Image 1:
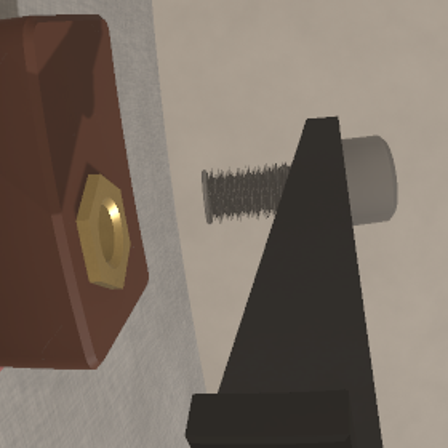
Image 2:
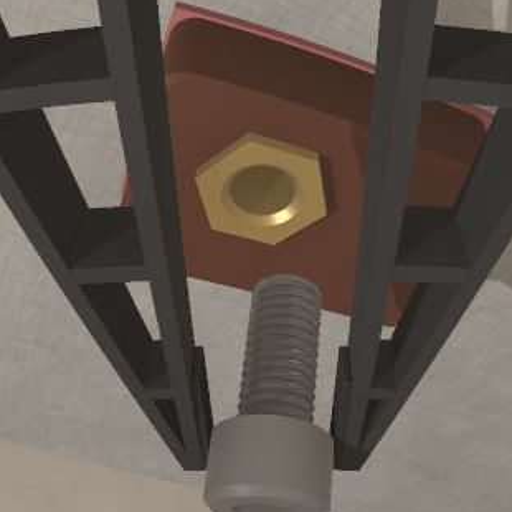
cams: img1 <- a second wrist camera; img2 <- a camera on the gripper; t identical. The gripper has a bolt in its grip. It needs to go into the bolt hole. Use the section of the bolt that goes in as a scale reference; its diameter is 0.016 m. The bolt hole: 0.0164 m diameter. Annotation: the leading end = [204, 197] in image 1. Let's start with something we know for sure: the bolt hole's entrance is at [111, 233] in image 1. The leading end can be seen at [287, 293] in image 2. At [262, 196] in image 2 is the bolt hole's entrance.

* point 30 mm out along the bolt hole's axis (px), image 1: [215, 225]
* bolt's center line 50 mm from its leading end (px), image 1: [382, 178]
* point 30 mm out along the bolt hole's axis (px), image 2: [260, 284]
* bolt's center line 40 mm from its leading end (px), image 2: [271, 458]
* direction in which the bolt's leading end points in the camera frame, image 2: [0.09, -0.91, 0.40]
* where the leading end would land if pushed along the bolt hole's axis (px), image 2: [286, 213]
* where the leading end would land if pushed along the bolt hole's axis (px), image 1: [109, 204]

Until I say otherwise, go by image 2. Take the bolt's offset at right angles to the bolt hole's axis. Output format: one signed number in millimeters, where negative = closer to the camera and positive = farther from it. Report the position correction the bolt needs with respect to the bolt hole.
-6

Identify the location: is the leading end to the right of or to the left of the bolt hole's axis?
right

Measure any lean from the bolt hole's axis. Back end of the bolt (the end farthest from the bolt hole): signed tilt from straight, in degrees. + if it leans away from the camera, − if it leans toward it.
6°

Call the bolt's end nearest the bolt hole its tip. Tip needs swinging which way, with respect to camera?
Away from the camera.

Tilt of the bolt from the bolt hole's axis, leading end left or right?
right

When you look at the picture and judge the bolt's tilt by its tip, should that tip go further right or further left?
The tip should go further left.
